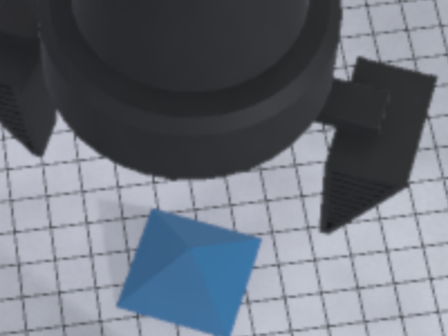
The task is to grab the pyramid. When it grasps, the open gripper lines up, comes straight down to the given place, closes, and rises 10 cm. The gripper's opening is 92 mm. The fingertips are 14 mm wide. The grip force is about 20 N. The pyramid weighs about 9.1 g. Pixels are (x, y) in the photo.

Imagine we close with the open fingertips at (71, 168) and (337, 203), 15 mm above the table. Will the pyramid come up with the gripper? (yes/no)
no
